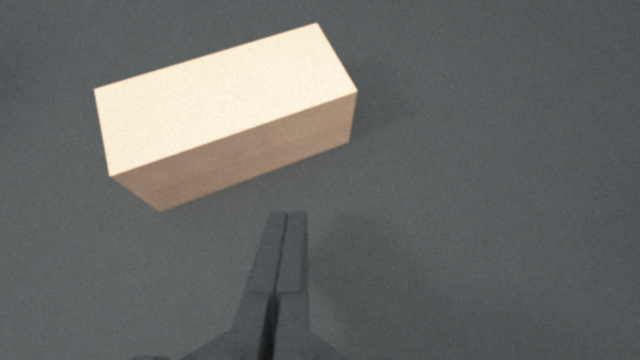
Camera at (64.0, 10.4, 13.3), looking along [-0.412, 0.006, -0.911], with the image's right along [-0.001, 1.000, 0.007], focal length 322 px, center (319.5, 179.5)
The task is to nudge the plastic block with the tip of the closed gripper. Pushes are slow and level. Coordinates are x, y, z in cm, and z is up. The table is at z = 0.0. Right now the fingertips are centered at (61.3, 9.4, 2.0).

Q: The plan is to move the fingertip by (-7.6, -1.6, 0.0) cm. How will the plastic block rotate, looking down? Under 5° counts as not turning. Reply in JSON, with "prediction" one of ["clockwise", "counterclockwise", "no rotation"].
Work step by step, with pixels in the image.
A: The push goes from (289, 242) to (261, 74).
In the image, it goes mostly up.
The center of mass is at (237, 118).
The push's line passes right of the center of mass.
Pushing up, right of the center of mass, turns it counterclockwise.
Answer: {"prediction": "counterclockwise"}
